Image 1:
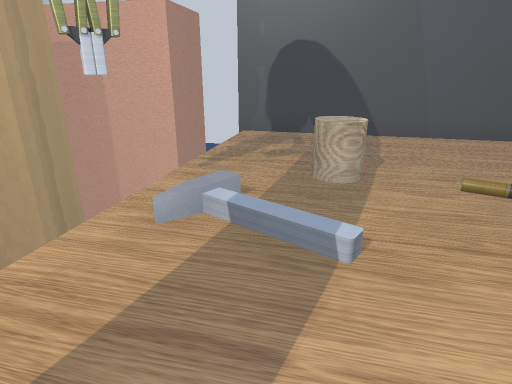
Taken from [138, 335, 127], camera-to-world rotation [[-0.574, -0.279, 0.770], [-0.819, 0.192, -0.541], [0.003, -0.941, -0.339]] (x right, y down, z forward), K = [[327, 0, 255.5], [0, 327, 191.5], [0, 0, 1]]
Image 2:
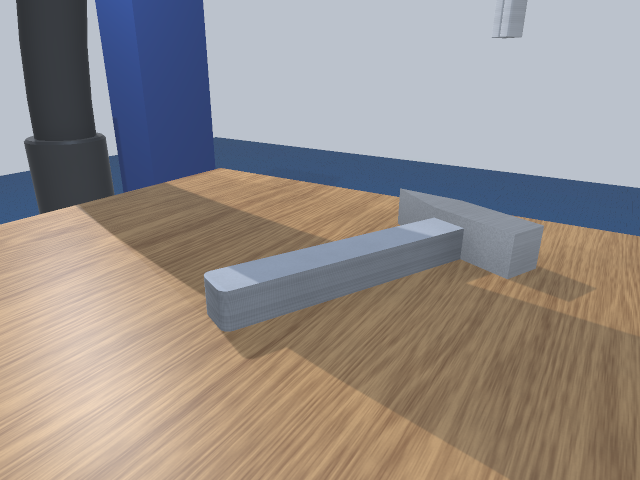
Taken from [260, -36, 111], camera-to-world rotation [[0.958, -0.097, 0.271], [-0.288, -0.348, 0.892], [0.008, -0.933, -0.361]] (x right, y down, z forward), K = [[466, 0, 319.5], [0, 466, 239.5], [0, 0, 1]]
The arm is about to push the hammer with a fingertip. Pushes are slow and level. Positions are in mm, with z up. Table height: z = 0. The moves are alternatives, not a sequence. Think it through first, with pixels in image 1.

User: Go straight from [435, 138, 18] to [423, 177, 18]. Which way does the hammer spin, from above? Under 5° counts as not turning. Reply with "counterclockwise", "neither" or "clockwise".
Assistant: Center of mass: [209, 194]
Path: [247, 176] to [222, 185]
The line of the push goes through the center of mass.
That leaves almost no lever to turn it.
Answer: neither

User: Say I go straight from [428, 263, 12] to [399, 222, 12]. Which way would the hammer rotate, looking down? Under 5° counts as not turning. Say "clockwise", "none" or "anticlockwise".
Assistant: Center of mass: [209, 194]
Path: [138, 207] to [193, 207]
Looking along the push, its line passes 31 mm right of the center of mass.
Pushing on the right turns it counterclockwise.
Answer: anticlockwise
